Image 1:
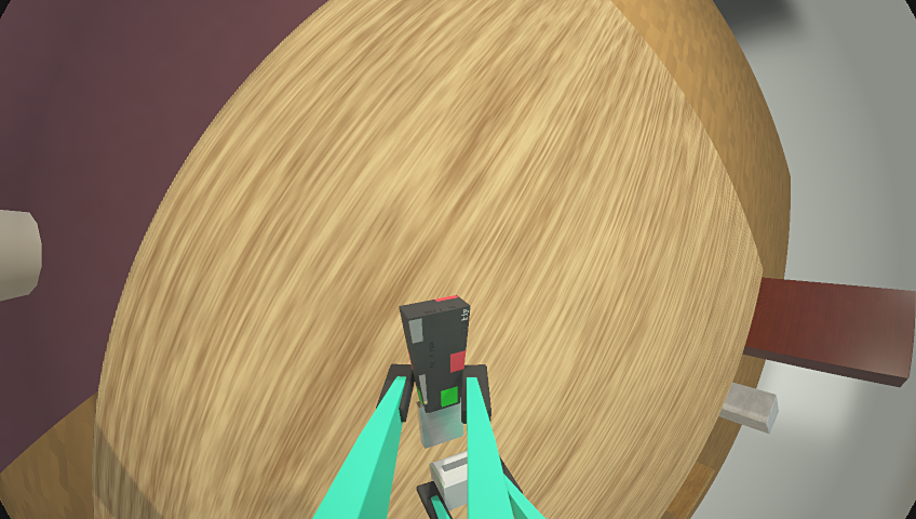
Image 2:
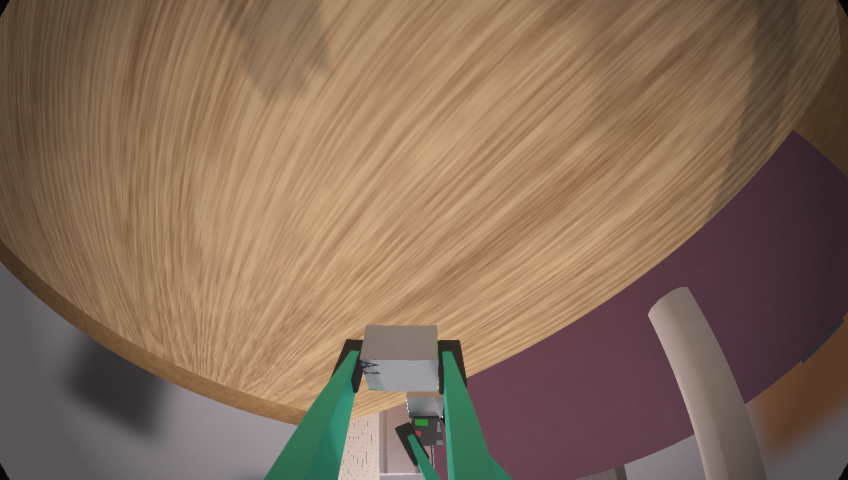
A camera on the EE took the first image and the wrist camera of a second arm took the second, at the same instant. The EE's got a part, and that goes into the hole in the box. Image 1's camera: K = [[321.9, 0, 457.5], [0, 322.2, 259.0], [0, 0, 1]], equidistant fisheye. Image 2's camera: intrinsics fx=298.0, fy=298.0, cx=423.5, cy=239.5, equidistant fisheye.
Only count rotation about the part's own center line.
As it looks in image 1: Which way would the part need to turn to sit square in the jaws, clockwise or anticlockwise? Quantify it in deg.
clockwise, 27°
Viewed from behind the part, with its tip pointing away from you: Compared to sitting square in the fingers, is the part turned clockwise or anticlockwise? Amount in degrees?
anticlockwise, 27°
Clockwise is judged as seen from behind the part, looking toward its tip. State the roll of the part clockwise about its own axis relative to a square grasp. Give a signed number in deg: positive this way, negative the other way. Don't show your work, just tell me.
-27
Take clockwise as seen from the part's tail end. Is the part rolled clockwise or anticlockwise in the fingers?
anticlockwise
